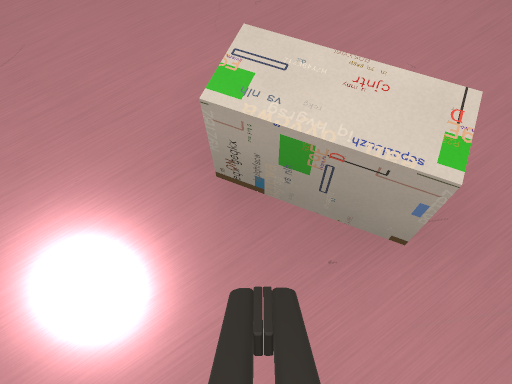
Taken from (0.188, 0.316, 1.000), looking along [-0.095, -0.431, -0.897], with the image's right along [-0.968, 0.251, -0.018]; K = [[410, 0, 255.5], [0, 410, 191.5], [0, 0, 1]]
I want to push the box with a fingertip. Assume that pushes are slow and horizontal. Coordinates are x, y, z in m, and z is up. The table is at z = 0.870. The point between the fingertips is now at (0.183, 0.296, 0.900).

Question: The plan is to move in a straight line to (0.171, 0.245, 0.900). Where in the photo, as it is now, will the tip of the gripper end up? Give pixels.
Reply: (256, 118)

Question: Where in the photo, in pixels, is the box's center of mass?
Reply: (328, 140)

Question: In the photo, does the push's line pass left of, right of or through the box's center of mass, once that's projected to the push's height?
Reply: Left of it

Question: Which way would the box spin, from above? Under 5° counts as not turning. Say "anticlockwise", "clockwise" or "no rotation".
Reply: clockwise

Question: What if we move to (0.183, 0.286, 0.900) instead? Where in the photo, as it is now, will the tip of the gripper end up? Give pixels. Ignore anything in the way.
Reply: (252, 259)

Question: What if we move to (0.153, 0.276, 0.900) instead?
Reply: (352, 197)
